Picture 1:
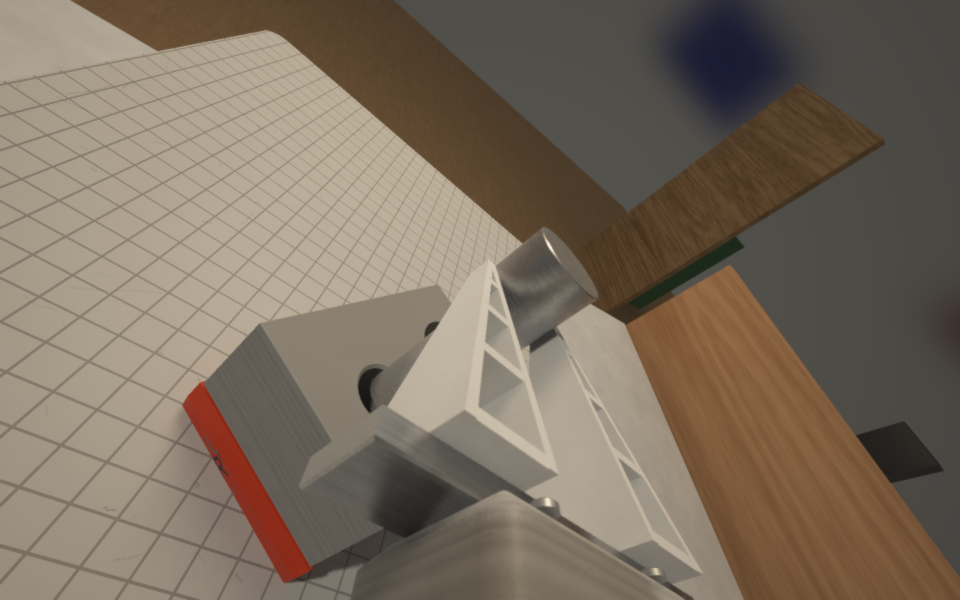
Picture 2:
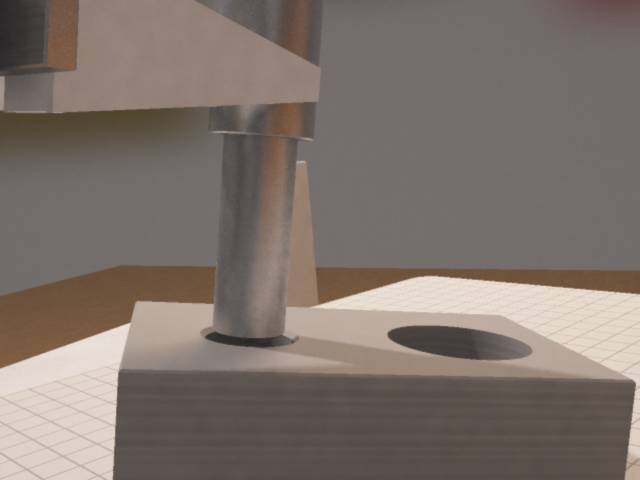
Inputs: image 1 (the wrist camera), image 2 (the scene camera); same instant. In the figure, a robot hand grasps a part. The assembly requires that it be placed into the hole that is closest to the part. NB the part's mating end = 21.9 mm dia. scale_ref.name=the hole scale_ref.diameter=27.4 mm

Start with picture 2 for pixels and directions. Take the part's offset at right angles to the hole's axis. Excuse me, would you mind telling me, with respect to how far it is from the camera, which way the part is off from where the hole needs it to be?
Too near the camera
